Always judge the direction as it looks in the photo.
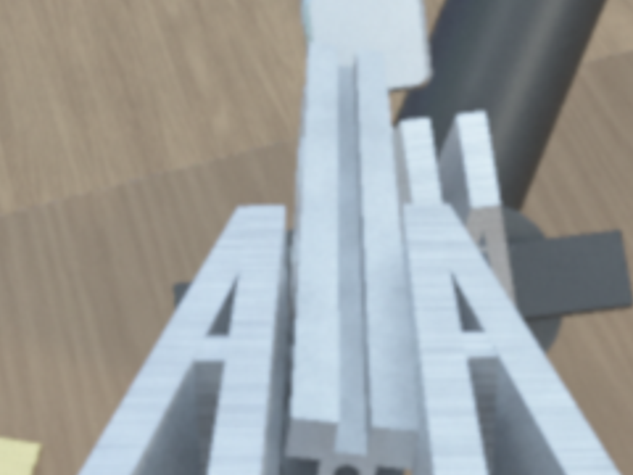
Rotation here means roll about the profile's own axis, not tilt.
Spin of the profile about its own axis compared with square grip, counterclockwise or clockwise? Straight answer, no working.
Clockwise
